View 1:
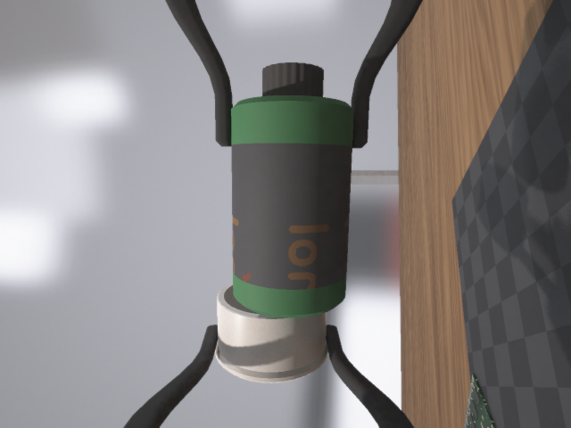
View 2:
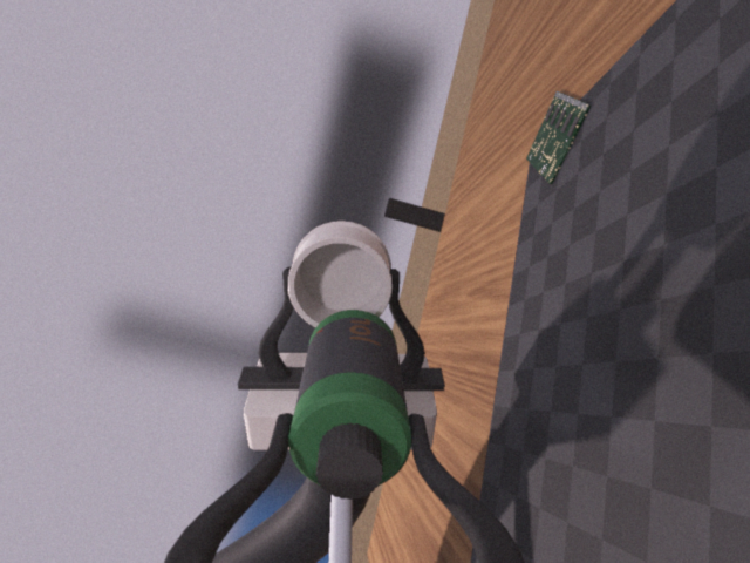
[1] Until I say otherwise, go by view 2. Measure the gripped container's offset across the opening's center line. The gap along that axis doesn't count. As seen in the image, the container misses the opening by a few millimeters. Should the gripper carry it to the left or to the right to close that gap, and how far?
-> To the left, 8.9 mm
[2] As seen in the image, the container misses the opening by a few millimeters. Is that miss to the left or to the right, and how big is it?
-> To the right, 8.9 mm
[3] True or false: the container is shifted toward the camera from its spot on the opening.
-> False
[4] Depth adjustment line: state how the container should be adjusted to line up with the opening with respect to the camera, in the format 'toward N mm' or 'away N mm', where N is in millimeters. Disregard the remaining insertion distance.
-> toward 27.9 mm
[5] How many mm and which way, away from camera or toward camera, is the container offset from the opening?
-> 27.9 mm away from the camera.
